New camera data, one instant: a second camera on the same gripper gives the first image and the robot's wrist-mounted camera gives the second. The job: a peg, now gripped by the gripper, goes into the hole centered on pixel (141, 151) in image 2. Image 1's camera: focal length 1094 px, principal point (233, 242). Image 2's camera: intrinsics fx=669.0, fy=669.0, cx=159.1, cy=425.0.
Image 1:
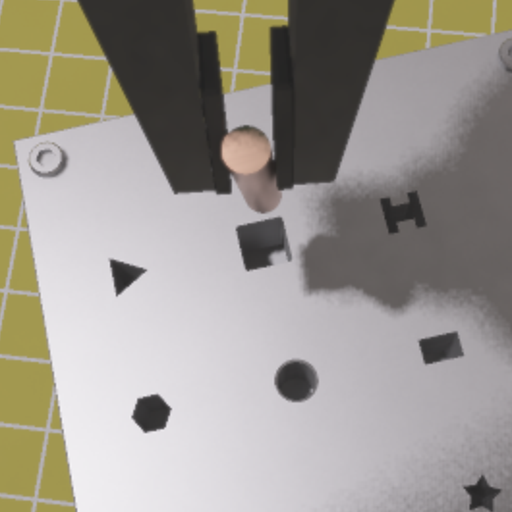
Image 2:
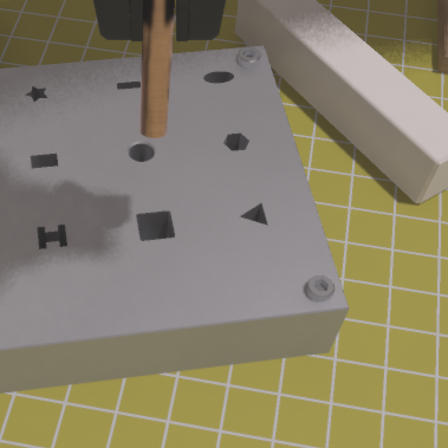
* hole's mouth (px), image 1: (296, 380)
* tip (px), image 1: (263, 194)
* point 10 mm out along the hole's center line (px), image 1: (296, 369)
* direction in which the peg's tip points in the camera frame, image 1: [0.08, 0.09, 0.99]
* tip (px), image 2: (153, 130)
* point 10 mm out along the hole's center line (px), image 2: (140, 117)
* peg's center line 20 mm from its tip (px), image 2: (158, 21)
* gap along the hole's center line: 26 mm
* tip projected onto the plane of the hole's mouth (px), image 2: (152, 223)
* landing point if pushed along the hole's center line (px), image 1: (268, 246)
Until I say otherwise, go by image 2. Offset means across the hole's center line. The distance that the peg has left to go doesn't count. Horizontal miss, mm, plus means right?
3 mm
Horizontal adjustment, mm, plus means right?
-3 mm
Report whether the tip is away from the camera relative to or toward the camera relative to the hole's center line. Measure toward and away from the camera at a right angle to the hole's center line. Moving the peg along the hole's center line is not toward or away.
toward
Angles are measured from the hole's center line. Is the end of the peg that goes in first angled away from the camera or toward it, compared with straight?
toward
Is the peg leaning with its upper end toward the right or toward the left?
Its upper end is leaning toward the right.
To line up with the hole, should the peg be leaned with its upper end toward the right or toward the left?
Its upper end should be leaned toward the left.
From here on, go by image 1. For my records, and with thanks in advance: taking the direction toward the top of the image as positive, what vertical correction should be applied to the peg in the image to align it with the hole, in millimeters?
-23 mm
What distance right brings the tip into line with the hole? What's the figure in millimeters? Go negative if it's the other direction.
4
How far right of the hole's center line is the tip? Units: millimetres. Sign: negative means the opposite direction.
-4
